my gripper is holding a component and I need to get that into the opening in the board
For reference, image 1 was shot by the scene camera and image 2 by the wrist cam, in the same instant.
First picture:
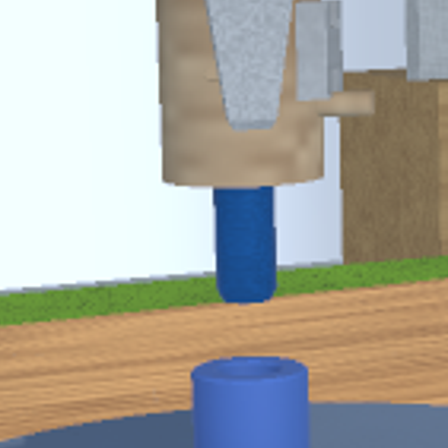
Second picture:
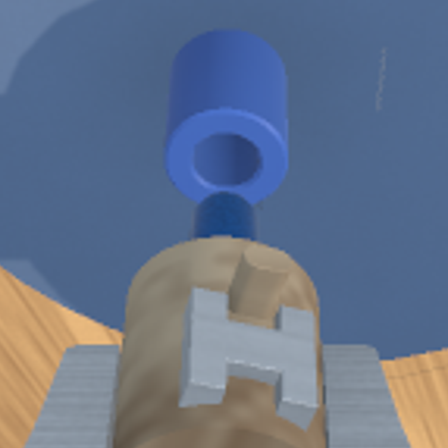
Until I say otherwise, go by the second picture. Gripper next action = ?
It's lined up and straight, so slide it straight in.
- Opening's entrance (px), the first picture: (249, 367)
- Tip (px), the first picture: (247, 299)
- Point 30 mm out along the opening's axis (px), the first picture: (241, 113)
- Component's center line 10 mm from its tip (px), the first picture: (244, 214)
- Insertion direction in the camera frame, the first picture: [0.04, 0.99, 0.14]
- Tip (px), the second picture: (224, 212)
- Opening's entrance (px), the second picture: (226, 163)
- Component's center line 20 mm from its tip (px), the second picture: (221, 352)
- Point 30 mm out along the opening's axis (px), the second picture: (221, 366)
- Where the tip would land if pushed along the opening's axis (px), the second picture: (226, 163)
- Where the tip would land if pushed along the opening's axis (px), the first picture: (249, 367)
